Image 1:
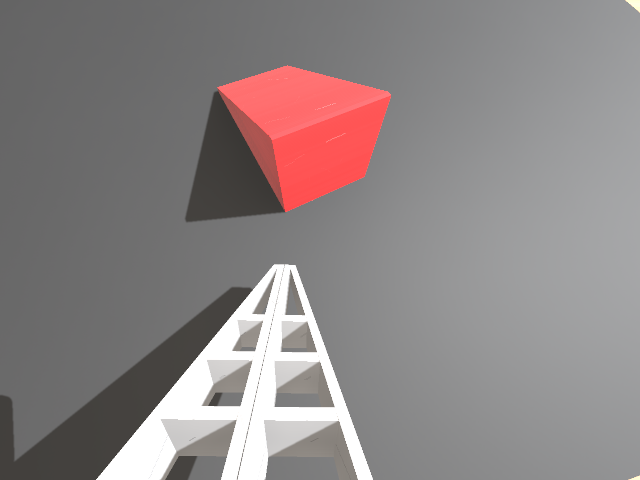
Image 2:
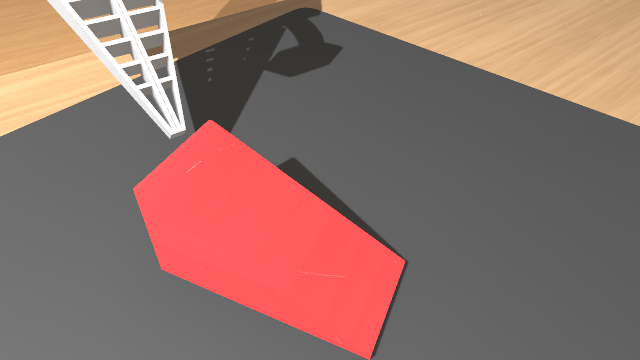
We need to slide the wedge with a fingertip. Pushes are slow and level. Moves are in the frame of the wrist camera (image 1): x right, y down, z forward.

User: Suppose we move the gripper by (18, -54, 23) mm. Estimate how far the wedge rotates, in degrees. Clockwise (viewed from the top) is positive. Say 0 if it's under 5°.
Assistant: -11
